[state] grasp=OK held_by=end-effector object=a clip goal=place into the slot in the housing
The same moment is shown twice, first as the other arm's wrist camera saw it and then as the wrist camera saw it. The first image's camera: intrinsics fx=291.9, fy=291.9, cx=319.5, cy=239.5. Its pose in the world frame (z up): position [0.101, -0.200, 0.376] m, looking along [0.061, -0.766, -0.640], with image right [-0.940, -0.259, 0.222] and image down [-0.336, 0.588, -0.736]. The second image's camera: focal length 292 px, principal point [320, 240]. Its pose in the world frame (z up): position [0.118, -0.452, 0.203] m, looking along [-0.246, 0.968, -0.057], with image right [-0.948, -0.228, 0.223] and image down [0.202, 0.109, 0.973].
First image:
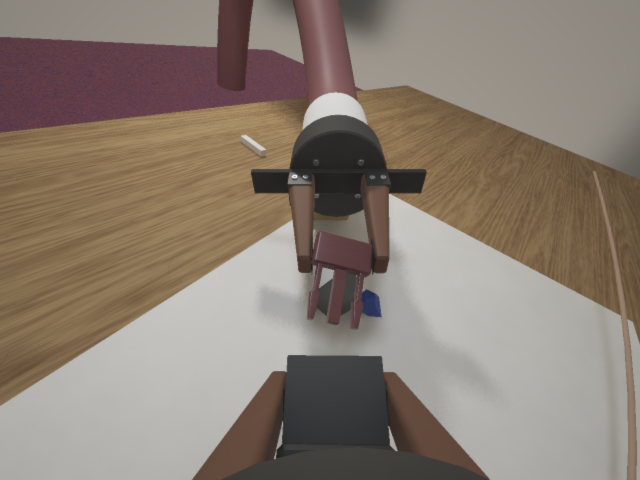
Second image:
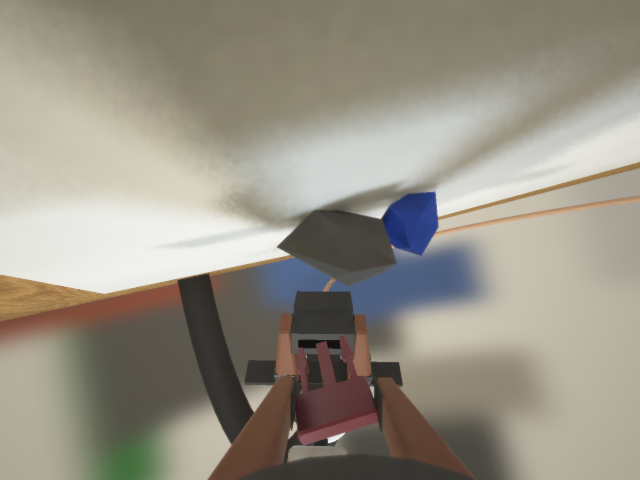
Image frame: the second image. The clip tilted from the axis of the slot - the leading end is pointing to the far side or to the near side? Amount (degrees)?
6 degrees to the near side
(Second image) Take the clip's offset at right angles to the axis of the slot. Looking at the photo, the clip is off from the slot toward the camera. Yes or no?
Yes
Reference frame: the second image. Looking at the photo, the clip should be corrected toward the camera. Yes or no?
No
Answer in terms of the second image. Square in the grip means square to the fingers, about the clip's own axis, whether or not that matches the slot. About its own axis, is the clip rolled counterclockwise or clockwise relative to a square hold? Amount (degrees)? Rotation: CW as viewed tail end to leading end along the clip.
13 degrees counterclockwise
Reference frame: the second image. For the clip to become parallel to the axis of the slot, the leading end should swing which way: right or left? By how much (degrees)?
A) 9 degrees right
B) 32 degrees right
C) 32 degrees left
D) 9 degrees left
A
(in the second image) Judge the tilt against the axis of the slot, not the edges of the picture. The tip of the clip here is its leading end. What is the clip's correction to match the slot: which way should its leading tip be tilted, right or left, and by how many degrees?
Right, 9 degrees
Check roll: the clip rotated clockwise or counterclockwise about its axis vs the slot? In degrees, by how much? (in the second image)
14 degrees counterclockwise
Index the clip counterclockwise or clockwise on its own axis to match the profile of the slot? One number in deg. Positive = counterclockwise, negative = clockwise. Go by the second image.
-14
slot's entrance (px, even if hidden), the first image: [334, 358]
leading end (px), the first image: [332, 324]
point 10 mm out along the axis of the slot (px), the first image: [333, 335]
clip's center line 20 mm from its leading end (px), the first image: [337, 286]
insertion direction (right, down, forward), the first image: [-0.01, 0.86, -0.52]
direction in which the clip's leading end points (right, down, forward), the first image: [-0.17, 0.89, -0.41]
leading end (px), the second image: [321, 345]
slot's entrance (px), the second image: [322, 344]
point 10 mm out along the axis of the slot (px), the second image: [322, 354]
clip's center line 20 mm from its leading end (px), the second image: [327, 373]
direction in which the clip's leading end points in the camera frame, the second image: [-0.14, -0.36, 0.92]
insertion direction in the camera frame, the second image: [0.02, -0.26, 0.97]
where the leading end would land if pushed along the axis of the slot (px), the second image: [322, 327]
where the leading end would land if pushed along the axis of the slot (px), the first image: [332, 362]
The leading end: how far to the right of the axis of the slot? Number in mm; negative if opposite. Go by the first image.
-1
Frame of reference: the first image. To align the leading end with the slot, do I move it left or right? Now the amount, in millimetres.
1 mm right
